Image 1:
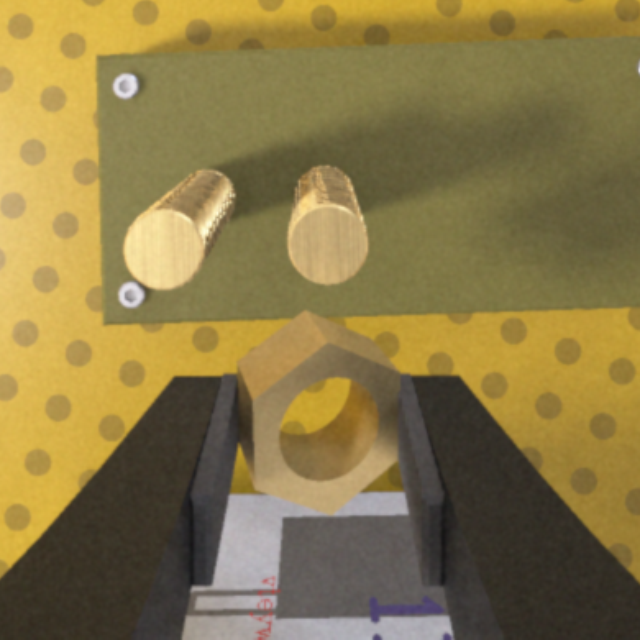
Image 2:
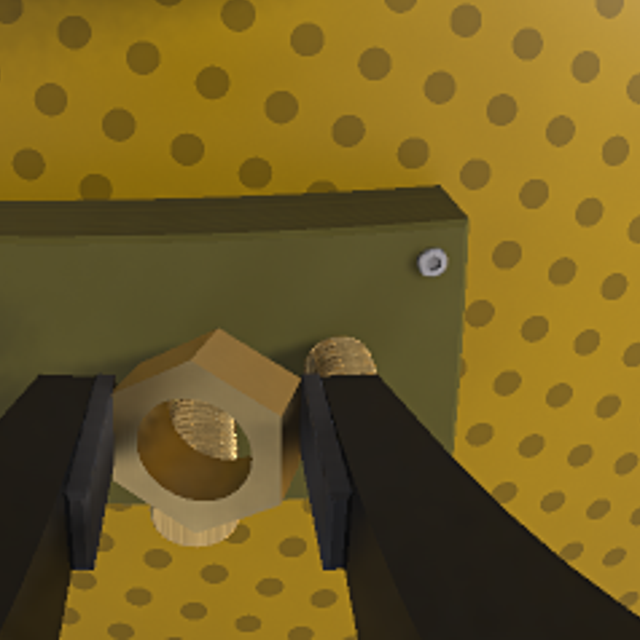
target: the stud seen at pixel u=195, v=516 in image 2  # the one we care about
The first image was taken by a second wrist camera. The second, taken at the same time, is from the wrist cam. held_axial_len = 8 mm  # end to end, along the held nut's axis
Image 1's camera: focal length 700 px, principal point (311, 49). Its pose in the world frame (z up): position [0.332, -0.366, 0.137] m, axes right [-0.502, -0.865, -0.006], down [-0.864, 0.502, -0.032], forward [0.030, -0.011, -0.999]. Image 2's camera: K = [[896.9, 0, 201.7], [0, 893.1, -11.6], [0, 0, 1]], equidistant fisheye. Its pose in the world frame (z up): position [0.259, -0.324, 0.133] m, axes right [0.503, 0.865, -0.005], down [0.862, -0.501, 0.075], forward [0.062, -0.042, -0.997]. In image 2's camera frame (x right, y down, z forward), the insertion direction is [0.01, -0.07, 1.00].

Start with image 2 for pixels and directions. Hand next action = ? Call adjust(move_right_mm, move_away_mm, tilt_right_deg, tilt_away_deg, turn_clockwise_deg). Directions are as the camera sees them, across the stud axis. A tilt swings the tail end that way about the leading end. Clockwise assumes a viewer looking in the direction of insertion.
adjust(-2.6, 15.6, 18, 5, 0)
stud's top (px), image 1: (328, 244)
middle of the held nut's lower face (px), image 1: (306, 387)
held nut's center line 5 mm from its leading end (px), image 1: (319, 411)
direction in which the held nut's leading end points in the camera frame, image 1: [-0.30, -0.04, 0.95]
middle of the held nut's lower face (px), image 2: (220, 412)
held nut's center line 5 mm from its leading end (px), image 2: (205, 434)
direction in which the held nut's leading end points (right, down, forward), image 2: [0.31, 0.00, 0.95]
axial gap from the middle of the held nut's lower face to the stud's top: 2.8 mm
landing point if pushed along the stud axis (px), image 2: (220, 397)
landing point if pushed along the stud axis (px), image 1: (306, 377)

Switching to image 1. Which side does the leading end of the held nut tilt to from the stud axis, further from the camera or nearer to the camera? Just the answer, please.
nearer

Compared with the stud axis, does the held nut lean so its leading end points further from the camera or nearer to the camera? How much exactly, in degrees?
nearer, 5°
